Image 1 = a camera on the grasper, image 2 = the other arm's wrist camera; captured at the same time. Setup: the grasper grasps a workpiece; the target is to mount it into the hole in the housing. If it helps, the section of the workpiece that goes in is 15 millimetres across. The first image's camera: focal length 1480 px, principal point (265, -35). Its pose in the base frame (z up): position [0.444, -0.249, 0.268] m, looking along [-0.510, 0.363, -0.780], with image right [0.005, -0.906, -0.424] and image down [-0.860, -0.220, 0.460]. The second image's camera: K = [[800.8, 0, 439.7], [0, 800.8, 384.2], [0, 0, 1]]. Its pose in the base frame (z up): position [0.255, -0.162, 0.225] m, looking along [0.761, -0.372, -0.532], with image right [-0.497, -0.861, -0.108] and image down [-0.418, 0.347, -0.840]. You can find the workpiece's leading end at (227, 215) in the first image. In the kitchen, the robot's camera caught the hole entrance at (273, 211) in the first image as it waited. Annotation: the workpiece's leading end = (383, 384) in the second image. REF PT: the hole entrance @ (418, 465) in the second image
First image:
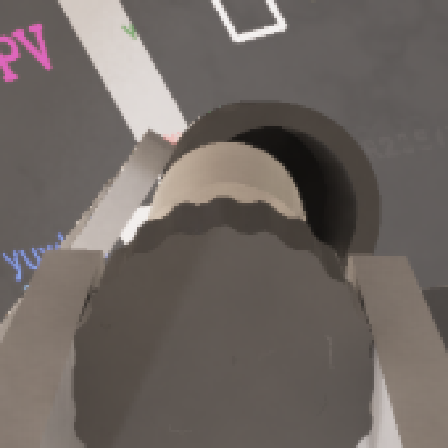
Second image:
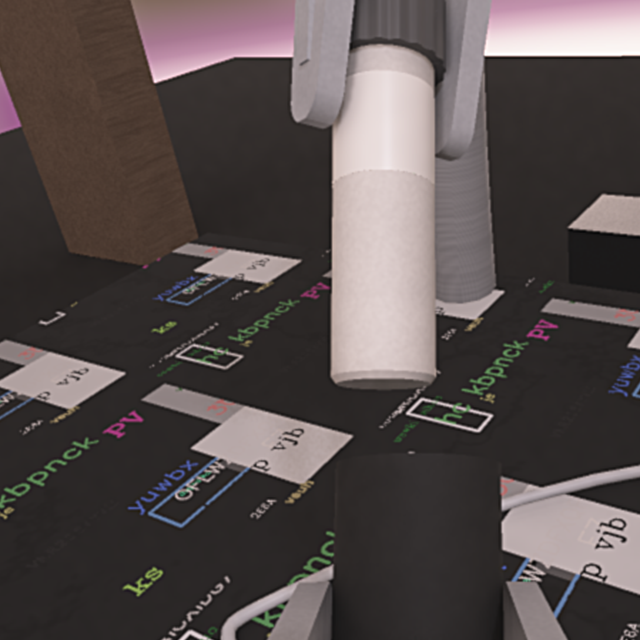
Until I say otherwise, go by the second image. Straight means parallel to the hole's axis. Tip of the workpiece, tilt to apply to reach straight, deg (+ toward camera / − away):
6°
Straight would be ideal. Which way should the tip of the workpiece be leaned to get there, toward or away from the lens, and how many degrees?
Toward the lens, 6°
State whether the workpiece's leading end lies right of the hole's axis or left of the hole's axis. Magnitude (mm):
left, 5.1 mm
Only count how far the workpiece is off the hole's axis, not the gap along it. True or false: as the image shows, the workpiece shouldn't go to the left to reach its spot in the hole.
True
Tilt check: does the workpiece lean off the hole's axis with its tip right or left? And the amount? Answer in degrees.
right, 1°
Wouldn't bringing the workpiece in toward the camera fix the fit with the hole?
No
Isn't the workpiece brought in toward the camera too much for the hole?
Yes
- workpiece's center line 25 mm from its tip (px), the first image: (225, 266)
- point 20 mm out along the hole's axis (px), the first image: (293, 227)
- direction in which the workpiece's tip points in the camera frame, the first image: [-0.02, 0.00, 1.00]
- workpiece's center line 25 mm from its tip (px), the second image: (383, 215)
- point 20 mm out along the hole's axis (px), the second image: (419, 331)
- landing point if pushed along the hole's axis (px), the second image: (382, 462)
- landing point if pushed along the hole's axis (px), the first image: (220, 207)
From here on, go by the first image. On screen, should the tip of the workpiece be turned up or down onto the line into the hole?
down
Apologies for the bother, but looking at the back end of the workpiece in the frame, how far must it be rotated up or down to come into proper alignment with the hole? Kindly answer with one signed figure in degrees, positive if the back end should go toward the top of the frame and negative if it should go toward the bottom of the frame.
+5°
